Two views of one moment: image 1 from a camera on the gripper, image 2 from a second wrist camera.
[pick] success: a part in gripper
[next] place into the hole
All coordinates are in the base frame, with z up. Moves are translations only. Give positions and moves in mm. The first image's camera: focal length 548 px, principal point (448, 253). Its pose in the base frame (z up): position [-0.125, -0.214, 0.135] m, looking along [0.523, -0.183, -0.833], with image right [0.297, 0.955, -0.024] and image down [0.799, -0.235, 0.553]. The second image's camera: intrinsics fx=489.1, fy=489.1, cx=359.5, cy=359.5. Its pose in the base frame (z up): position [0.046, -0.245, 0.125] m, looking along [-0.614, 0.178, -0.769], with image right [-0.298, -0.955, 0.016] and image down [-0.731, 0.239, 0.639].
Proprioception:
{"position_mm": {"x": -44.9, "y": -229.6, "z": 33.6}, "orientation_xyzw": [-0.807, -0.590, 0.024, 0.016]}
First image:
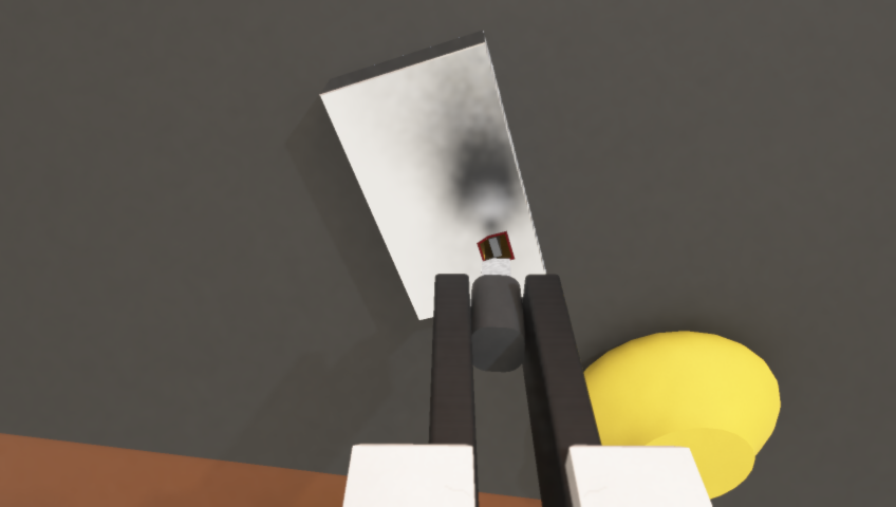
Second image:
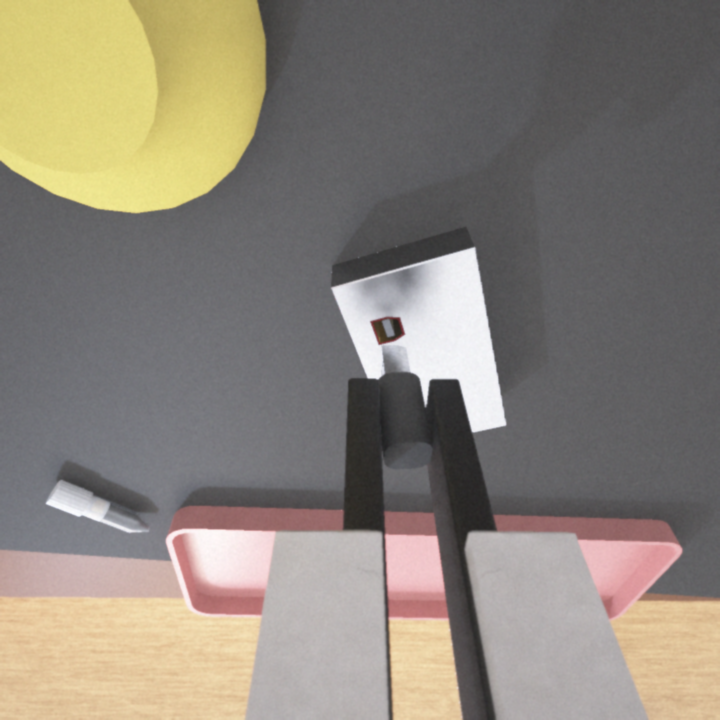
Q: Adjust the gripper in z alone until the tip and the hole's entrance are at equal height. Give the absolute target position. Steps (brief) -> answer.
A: Now at {"x": -44.9, "y": -229.6, "z": 33.6}
Move by {"x": 0.0, "y": 0.0, "z": -11.4}
x: -44.9 + 0.0 = -44.9
y: -229.6 + 0.0 = -229.6
z: 33.6 - 11.4 = 22.2
Answer: {"x": -44.9, "y": -229.6, "z": 22.2}

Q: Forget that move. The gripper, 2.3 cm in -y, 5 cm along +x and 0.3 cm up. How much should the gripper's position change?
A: {"x": 50.0, "y": -23.0, "z": 3.0}
